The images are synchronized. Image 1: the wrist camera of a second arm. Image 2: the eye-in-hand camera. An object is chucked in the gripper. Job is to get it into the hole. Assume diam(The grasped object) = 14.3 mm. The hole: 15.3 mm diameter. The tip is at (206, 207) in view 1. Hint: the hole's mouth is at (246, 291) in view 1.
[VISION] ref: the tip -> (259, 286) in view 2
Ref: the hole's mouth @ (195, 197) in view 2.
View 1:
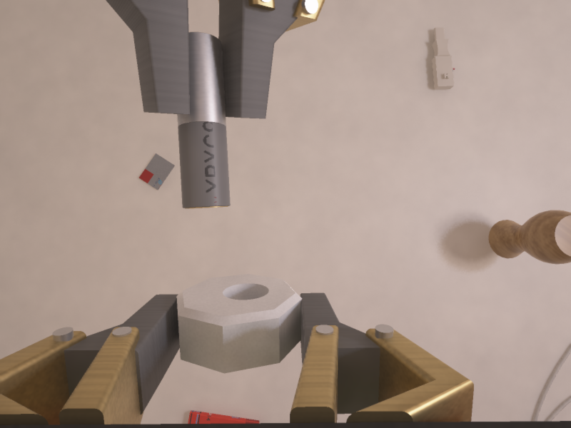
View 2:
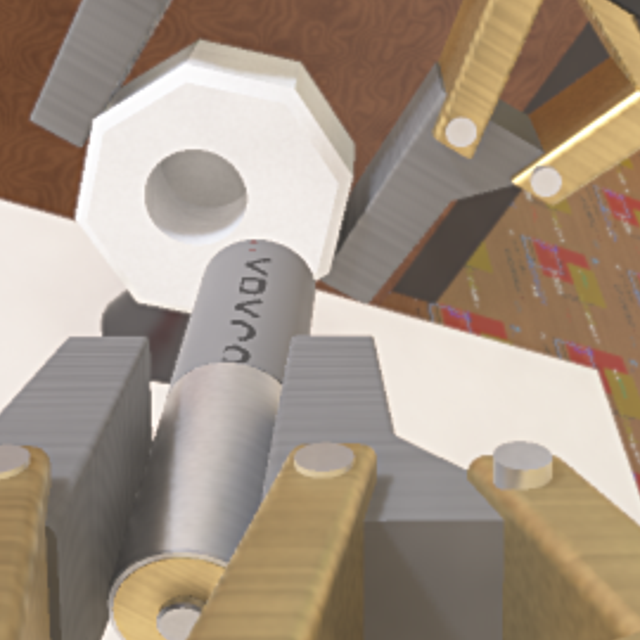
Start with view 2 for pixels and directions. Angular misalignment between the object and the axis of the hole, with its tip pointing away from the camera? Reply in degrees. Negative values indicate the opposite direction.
-8
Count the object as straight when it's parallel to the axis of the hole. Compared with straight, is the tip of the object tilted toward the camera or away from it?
The tip is tilted 8° toward the camera.
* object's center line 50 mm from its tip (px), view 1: (197, 42)
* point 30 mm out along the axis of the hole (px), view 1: (243, 201)
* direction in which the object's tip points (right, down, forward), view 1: [0.05, 1.00, 0.02]
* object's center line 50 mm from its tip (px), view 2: (187, 614)
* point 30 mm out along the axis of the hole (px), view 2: (159, 290)
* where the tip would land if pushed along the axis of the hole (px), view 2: (278, 197)
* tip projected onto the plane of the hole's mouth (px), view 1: (210, 298)
